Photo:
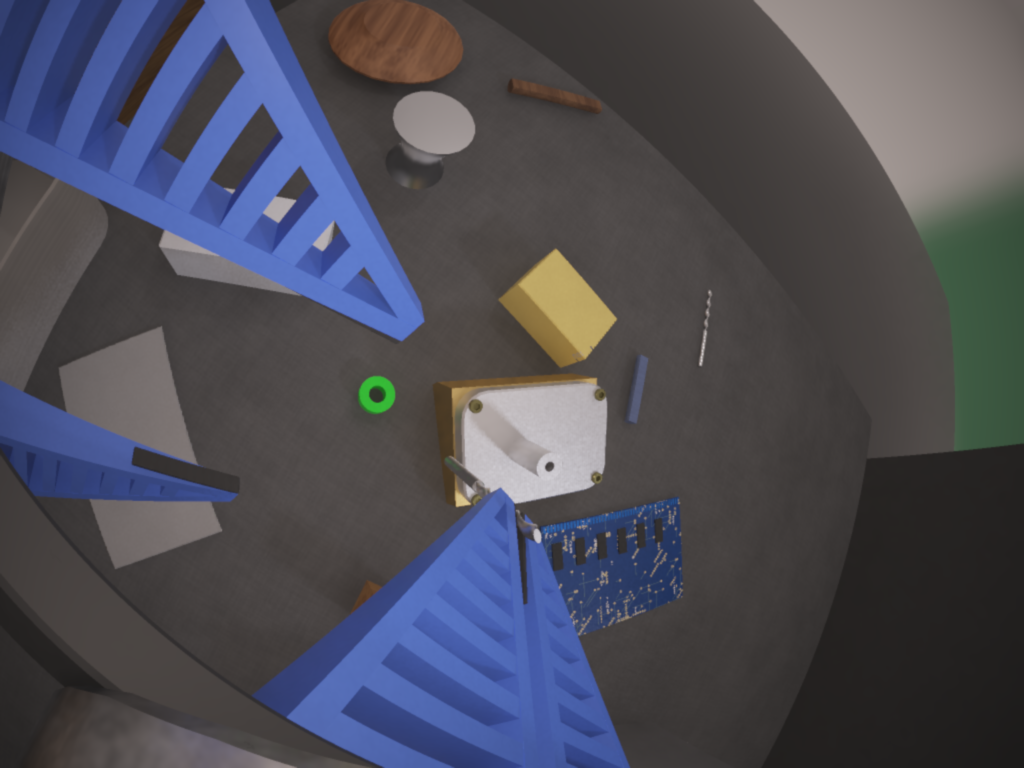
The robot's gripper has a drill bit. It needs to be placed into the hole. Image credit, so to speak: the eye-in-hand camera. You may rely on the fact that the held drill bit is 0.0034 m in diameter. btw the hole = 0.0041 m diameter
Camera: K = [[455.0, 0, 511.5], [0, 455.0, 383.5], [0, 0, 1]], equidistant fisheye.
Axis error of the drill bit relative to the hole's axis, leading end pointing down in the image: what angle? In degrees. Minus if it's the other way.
2
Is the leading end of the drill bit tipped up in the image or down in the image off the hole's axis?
down
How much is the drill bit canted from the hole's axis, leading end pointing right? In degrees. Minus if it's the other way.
1
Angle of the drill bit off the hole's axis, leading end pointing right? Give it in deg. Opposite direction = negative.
1
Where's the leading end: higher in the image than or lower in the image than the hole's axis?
higher
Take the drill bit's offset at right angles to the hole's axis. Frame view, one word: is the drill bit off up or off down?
up
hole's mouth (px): [549, 466]
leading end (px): [449, 461]
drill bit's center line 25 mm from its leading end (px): [476, 484]
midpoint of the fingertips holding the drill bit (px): [511, 511]
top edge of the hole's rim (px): [549, 461]
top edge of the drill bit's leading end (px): [448, 455]
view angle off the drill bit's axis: 23 deg
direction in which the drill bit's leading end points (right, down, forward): [-0.41, -0.10, 0.90]
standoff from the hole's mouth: 6.4 mm
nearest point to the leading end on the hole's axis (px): [558, 471]
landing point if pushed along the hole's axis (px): [443, 455]
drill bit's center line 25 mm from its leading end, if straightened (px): [478, 486]
